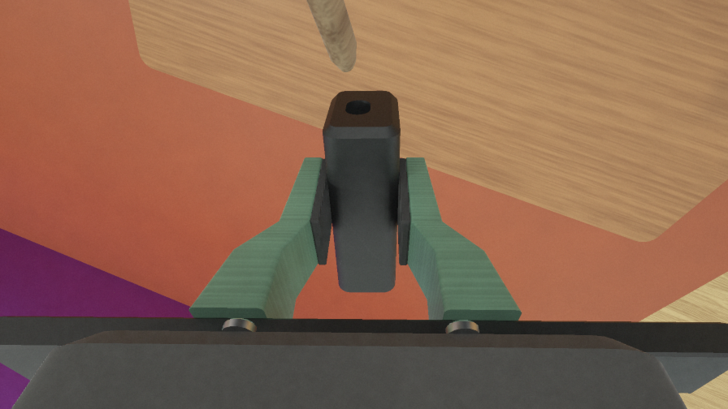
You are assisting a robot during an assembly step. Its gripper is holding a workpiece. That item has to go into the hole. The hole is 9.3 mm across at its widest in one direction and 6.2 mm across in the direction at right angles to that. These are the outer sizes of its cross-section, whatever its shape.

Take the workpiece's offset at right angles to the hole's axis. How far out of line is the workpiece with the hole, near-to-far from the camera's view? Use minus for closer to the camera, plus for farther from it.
-3 mm
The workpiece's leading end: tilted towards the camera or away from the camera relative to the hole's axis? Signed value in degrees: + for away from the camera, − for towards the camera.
25
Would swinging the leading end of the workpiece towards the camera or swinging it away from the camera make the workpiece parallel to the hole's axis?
towards
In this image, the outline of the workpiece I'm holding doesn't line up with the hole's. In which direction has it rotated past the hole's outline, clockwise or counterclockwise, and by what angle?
Clockwise, 19°.
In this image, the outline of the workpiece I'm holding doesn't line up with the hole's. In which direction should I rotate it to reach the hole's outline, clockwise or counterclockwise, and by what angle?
Counterclockwise, 19°.
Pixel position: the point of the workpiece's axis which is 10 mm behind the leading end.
(334, 26)
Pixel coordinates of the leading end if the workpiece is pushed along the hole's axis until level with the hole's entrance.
(351, 112)
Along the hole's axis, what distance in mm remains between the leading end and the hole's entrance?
11 mm
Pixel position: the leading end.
(348, 64)
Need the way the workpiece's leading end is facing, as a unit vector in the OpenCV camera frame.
[0.22, 0.46, 0.86]
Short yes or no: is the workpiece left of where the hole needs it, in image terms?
Yes
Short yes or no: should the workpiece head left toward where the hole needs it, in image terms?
No
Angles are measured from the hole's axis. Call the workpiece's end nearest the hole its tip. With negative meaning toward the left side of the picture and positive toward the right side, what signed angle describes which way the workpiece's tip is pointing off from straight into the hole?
+13°
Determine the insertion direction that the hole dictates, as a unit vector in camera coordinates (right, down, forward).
[0.01, 0.81, 0.59]
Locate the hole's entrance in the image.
(358, 107)
